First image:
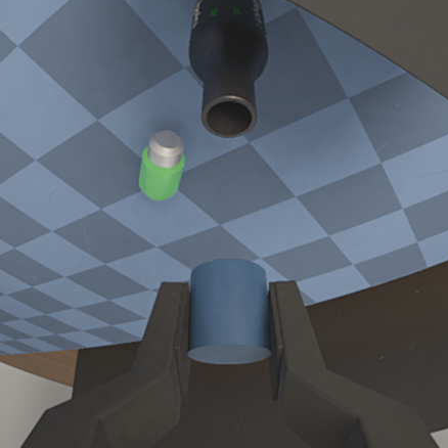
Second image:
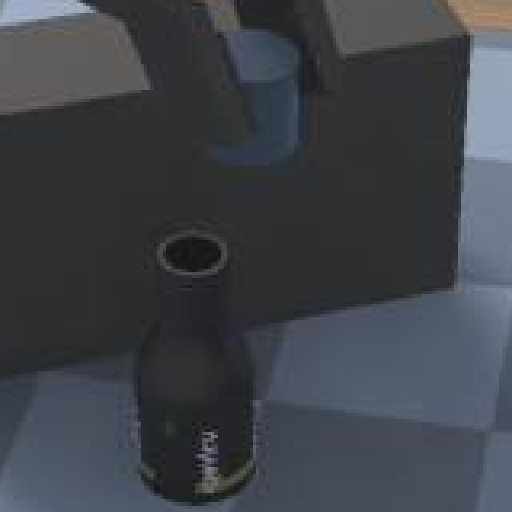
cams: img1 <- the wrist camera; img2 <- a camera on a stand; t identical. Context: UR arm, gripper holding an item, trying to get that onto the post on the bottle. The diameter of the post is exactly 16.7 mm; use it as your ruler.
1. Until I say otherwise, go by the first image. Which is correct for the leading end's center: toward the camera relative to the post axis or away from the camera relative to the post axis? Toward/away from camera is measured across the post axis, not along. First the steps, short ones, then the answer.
The first image: leading end at x=228, y=275, post at x=229, y=118
The second image: leading end at x=249, y=140, post at x=193, y=253
Let g be the gap along the axis, d the offset away from the first image's camera, and s the offset to the right in the first image
s ≈ -0.4 mm
In the first image it looks 41.3 mm out along the axis: 0.66 g + 0.75 d = 41.3
In the second image it looks 24.3 mm out along the axis: 0.79 g - 0.44 d + 0.43 s = 24.3
Solving: g = 41.4 mm, d = 18.7 mm
Answer: away
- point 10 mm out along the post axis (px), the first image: x=229, y=142
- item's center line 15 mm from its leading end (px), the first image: x=229, y=328
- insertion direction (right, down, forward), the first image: [-0.01, -0.72, 0.69]
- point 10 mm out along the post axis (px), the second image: x=192, y=219
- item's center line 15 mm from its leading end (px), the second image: x=250, y=82
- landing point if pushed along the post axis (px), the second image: x=248, y=289
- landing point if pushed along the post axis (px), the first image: x=227, y=160
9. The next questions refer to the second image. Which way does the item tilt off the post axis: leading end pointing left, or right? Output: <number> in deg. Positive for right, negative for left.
-1
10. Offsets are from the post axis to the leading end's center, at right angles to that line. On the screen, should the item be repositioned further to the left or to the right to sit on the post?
It should be repositioned further to the left.
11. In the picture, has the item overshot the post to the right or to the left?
It has overshot to the right.
